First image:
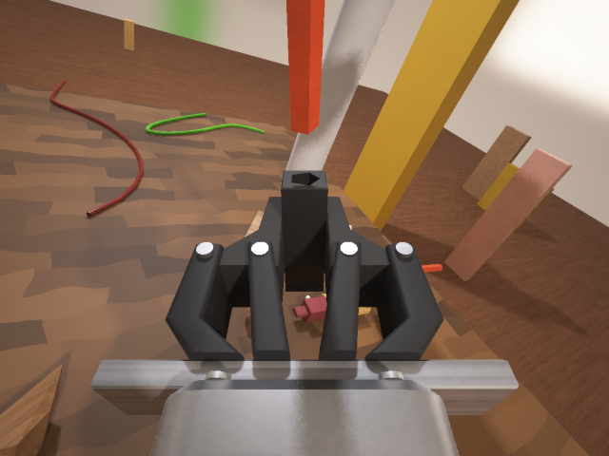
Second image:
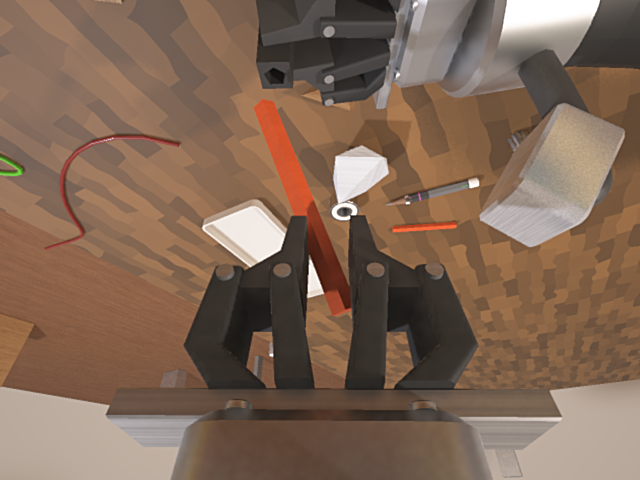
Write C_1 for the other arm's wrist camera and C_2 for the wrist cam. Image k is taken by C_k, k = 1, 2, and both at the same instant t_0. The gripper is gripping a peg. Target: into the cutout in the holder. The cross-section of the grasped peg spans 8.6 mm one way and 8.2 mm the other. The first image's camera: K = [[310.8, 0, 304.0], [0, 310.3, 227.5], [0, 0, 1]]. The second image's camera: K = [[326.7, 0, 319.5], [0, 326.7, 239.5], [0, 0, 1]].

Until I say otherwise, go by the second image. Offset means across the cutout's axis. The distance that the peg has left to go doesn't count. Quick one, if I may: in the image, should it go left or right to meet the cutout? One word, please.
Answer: right

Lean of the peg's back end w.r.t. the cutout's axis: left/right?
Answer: right

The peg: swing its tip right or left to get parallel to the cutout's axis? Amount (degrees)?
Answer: 20° right

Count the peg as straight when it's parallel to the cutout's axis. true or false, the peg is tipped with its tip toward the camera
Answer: false

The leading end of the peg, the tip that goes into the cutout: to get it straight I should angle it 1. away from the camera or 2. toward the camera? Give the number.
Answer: 2

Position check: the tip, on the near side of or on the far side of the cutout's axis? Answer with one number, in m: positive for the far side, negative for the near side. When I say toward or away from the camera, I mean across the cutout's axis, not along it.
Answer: 0.0011

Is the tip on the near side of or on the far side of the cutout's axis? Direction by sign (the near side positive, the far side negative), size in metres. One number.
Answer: -0.0011

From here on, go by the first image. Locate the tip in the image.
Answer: [303, 125]

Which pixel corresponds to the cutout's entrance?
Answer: [304, 178]

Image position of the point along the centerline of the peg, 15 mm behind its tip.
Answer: [303, 76]

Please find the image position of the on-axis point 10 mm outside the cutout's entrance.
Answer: [304, 147]

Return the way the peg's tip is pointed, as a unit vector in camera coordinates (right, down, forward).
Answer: [0.00, 0.58, 0.82]

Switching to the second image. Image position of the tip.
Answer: [264, 107]

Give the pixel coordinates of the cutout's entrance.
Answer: [275, 76]

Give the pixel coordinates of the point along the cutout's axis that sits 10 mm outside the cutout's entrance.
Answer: [274, 95]

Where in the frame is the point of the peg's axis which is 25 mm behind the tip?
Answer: [283, 156]

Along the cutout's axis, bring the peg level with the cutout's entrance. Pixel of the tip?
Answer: [266, 77]

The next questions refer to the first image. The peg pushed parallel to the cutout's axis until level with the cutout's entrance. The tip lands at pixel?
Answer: [303, 173]

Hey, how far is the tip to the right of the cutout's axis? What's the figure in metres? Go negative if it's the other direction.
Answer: -0.0002

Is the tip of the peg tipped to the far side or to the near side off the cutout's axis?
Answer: far side

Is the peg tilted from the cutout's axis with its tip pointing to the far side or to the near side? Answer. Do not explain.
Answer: far side
